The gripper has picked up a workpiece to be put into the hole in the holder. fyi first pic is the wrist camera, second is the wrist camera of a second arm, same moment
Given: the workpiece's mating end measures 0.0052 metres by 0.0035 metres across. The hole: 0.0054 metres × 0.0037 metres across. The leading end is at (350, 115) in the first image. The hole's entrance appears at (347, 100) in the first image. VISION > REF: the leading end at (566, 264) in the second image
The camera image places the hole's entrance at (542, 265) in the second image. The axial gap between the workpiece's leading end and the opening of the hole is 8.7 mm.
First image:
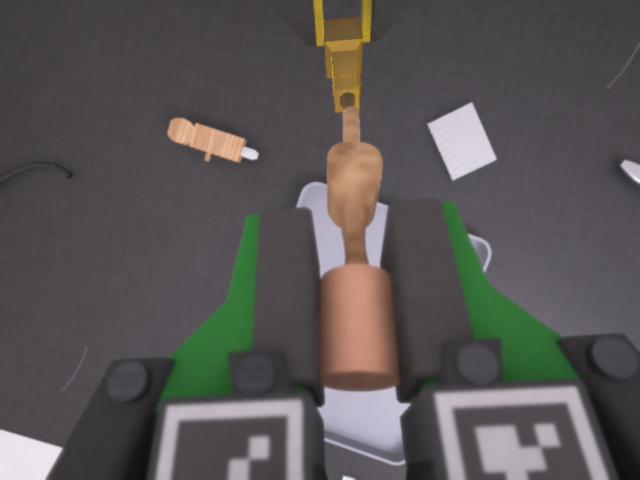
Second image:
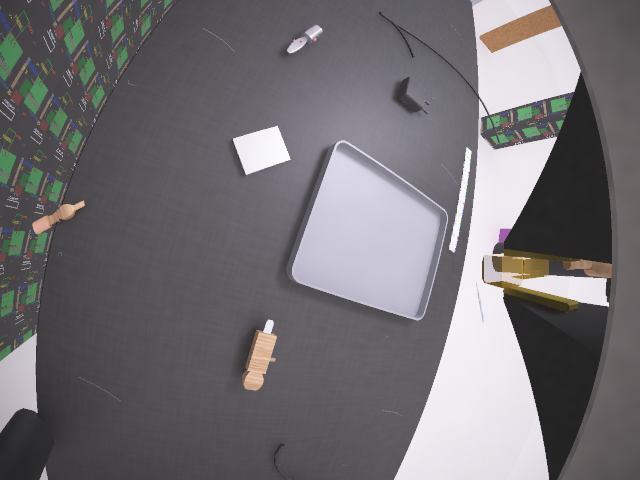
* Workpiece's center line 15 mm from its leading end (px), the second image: (594, 263)
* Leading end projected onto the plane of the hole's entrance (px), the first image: (348, 86)
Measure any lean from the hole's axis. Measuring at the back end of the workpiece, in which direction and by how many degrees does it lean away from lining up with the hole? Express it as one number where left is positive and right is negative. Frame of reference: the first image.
+2°
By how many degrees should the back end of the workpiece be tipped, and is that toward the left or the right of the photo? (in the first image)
2°, toward the right.
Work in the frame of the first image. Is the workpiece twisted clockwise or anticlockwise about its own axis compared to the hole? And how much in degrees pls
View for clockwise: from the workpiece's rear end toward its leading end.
3 degrees clockwise
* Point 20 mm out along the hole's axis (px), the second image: (577, 261)
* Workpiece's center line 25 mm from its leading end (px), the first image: (353, 204)
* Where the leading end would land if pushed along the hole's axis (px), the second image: (550, 266)
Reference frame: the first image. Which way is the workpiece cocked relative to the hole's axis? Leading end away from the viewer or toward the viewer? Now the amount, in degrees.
9 degrees away
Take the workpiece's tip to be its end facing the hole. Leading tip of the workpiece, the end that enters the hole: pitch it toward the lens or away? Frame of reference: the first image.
Toward the lens
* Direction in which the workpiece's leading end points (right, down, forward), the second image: [-0.98, -0.02, 0.18]
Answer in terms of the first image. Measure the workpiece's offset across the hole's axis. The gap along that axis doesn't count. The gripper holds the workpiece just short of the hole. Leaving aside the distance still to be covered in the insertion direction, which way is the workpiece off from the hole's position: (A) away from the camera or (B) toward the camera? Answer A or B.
B
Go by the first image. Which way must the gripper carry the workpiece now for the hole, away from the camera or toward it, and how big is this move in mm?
Away from the camera, 4 mm.
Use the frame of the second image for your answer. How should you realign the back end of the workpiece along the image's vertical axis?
Tilt it up
